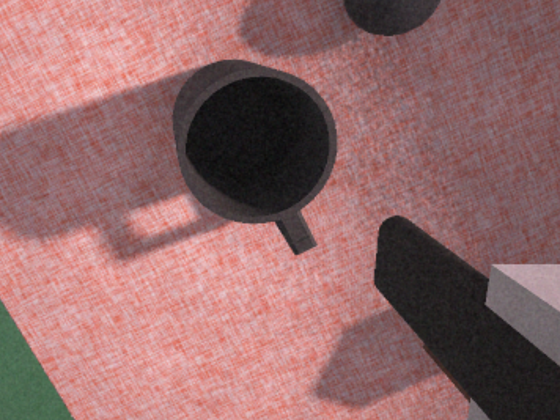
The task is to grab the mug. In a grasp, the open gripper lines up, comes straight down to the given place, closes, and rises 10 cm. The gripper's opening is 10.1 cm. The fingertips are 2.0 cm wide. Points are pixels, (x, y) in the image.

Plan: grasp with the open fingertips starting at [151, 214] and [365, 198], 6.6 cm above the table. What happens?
It slips out as the fingers close.
